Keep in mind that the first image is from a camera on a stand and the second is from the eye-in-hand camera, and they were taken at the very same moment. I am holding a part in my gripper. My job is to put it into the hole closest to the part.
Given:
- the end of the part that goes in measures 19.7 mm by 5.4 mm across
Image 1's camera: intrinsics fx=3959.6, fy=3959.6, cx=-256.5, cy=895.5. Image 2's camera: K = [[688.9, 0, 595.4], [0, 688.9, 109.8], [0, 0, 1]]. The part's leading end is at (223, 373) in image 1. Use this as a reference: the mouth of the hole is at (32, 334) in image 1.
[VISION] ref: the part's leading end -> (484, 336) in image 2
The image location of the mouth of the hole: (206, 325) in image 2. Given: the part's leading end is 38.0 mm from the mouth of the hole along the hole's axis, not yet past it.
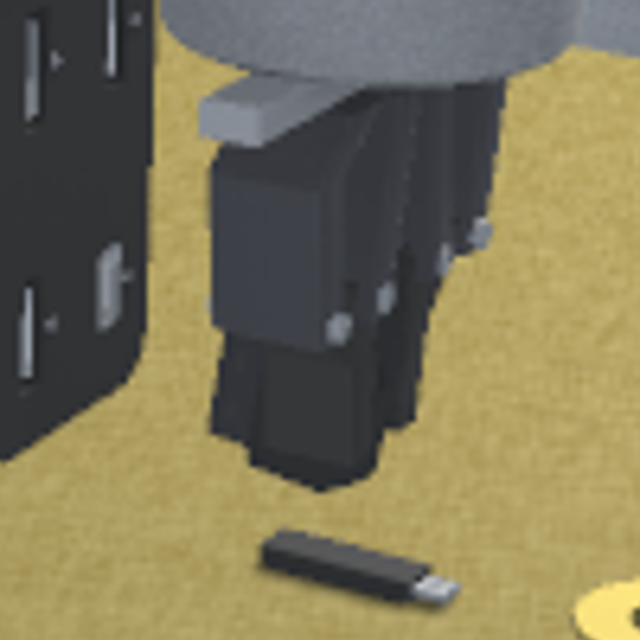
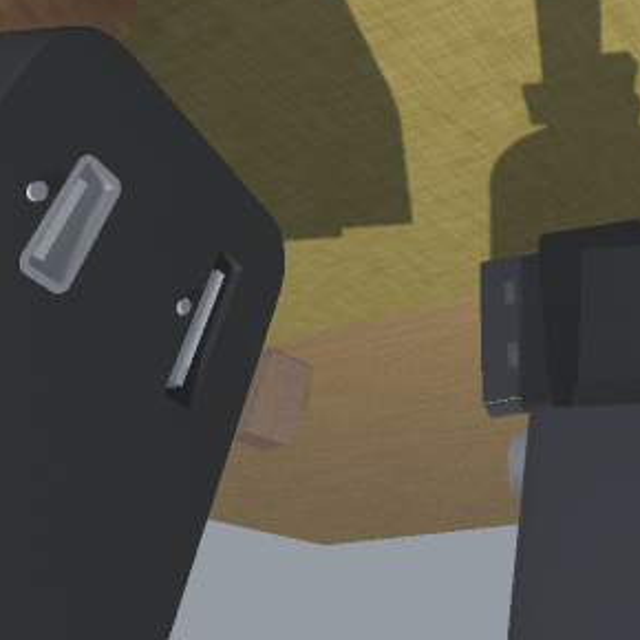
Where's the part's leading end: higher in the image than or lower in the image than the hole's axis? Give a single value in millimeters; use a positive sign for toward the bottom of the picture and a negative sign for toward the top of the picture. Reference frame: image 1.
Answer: -0.6
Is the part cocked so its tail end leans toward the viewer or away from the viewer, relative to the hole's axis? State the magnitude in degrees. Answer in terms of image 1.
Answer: 1° away
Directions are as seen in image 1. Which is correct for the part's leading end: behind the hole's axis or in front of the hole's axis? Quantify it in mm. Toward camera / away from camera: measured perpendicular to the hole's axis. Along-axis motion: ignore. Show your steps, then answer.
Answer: Image 1: leading end at (223, 373), hole at (32, 334)
Image 2: leading end at (484, 336), hole at (206, 325)
Let g be the gap along the axis, d the offset away from image 1's camera, and s the offset downward in image 1
s ≈ -0.6 mm
In image 1 it looks 31.8 mm out along the axis: 0.89 g + 0.47 d = 31.8
In image 2 it looks 32.6 mm out along the axis: 0.83 g - 0.36 d + 0.43 s = 32.6
Solving: g = 37.8 mm, d = -4.0 mm
So: 4.0 mm in front
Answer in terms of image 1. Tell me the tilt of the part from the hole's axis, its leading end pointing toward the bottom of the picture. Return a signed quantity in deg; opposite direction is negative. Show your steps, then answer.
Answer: Leading end at (223, 373)
20 mm back along its center line: (329, 414)
If it were straight, that would be at (333, 397)
The difference has a component of 16.8 px toward the bottom of the picture
At about 6.26 px/mm, that's 16.8 / 6.26 = 2.7 mm
Its tail end leans asin(2.7 / 20) = 8° that way, so its leading end points toward the top of the picture
So: -8
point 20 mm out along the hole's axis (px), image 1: (136, 357)
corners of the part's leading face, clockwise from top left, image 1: (225, 322), (241, 313), (221, 422), (205, 432)
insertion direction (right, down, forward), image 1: [-0.83, -0.26, 0.49]
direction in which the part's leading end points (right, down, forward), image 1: [-0.80, -0.39, 0.45]
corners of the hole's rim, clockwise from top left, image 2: (221, 247), (242, 268), (189, 410), (163, 394)
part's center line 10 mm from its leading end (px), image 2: (558, 324)
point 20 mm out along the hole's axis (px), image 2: (348, 317)
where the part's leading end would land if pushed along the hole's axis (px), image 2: (213, 349)
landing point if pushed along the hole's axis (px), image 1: (22, 328)
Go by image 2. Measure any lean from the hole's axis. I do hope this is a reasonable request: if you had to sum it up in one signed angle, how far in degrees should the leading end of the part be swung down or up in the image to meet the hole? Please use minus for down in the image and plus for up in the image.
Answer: +6°
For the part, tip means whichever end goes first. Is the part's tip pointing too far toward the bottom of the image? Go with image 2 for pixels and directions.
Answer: Yes
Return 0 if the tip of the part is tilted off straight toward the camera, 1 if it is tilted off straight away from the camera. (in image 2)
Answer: 0
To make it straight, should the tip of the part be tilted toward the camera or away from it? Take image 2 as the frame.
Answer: The tip should be tilted 5° away from the camera.
